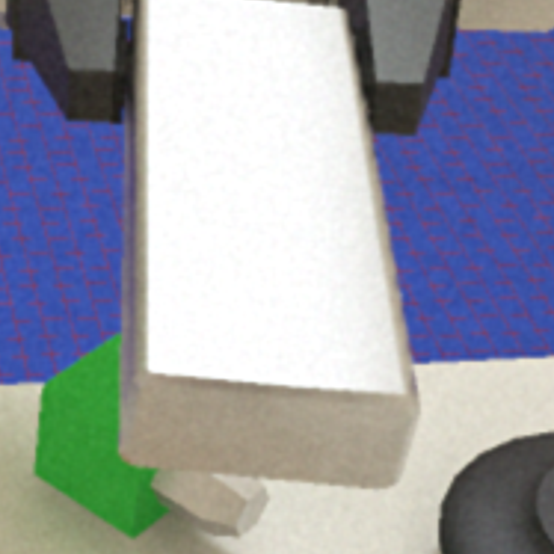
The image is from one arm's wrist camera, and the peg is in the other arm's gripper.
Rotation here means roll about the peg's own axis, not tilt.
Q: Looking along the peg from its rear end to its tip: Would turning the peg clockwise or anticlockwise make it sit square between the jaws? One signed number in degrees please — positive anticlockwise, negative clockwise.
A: -4
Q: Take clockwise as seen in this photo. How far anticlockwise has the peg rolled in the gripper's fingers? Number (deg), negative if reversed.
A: -4
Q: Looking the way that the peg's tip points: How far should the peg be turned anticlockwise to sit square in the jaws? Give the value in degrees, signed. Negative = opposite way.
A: -4
